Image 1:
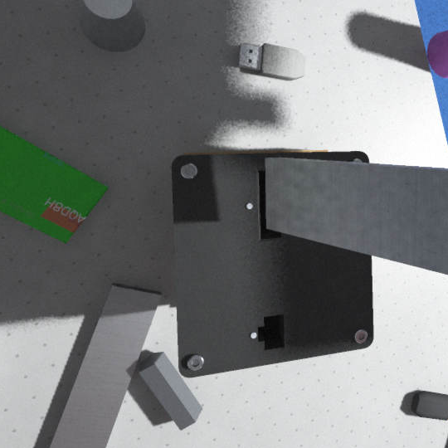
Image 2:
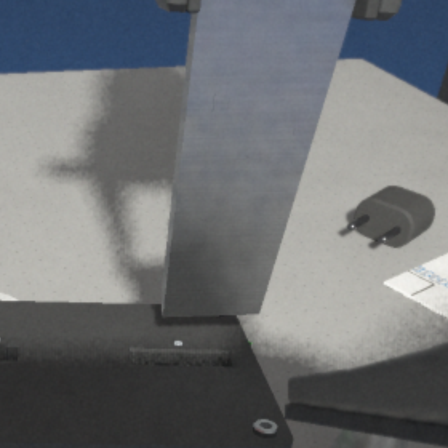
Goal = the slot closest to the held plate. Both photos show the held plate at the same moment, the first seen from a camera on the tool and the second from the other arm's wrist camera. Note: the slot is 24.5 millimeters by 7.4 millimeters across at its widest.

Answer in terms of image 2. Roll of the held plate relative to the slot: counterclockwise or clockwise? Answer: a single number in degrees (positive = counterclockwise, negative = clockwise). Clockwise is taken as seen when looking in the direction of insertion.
0

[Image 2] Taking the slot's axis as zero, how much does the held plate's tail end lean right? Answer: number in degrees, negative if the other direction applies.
2

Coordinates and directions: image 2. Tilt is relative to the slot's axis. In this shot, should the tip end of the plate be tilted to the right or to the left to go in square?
It should be tilted to the right.

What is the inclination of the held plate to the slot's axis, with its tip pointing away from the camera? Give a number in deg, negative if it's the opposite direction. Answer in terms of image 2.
31

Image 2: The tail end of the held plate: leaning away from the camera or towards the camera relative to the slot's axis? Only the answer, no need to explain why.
towards

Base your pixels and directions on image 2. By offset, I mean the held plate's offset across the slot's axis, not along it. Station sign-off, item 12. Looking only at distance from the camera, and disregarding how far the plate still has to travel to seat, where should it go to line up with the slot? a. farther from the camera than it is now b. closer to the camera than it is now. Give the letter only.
b

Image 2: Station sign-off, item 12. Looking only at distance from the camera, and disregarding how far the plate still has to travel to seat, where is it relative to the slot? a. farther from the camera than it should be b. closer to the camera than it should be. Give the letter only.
a

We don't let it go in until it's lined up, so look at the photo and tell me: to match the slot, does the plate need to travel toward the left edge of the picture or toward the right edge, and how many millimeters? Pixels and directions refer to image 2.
Toward the left edge, 5.2 mm

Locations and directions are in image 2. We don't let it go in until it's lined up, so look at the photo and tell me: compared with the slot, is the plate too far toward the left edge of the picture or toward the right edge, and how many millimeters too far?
Toward the right edge, 5.2 mm
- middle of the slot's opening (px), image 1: (270, 204)
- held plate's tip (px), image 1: (272, 192)
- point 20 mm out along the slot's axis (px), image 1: (276, 211)
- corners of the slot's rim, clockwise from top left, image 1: (258, 171), (279, 170), (281, 238), (260, 239)
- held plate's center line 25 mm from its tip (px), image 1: (325, 200)
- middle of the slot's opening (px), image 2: (182, 357)
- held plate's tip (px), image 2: (209, 306)
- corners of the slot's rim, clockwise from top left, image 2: (131, 349), (228, 351), (234, 365), (133, 363)
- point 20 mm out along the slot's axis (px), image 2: (189, 281)
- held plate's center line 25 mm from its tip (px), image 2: (223, 236)
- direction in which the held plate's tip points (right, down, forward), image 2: [0.01, 0.53, 0.85]
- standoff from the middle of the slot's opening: 13.6 mm
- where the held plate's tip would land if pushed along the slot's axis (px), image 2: (203, 356)
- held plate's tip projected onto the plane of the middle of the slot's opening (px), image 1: (268, 189)
